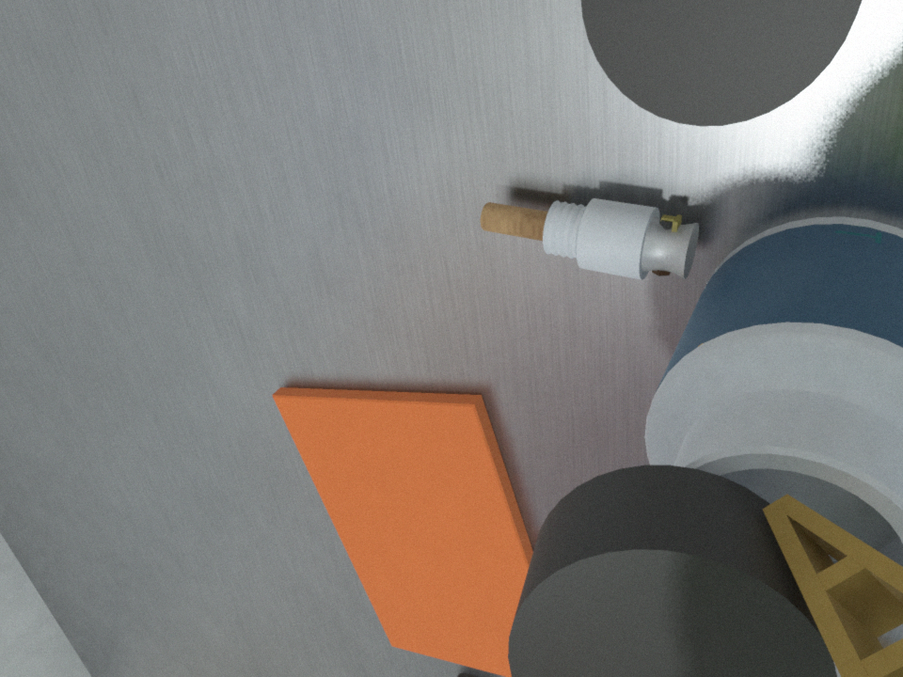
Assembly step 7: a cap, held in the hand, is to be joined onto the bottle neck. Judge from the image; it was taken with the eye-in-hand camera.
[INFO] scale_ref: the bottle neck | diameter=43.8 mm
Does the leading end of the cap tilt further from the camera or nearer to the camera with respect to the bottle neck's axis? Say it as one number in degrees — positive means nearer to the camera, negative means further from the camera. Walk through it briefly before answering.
If it were straight, the cap would be seen about 51° from end-on
It's seen about 39° from end-on
Its rear end leans 51 - 39 = 12° nearer to the camera, so its leading end points further from the camera
=> -12
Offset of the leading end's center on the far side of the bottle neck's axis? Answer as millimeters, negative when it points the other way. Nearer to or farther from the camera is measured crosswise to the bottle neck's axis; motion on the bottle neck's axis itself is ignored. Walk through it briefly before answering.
Leading end at [667, 580], bottle neck at [785, 551]
Gap along the axis ≈ 7.6 mm
Pushed straight on, it lands at [677, 549]
Its miss has a component of 33.2 px further from the camera
Scale that way ≈ 3.85 px/mm
Offset = 33.2 / 3.85 = 8.6 mm
=> +8.6
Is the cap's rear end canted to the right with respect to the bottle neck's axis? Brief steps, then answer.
Leading end at [667, 580]
20 mm back along its center line: [664, 666]
If it were straight, that would be at [634, 675]
The difference has a component of 26.8 px to the right
At about 6.85 px/mm, that's 26.8 / 6.85 = 3.9 mm
Its rear end leans asin(3.9 / 20) = 11° that way, so its leading end points to the left
=> Yes
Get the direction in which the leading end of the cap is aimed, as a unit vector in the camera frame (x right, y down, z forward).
[0.27, -0.38, 0.88]
